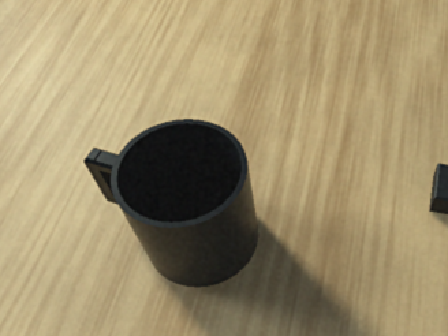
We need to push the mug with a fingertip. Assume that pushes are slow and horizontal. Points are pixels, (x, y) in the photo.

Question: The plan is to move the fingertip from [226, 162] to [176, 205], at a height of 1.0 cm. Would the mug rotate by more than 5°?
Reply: Yes.
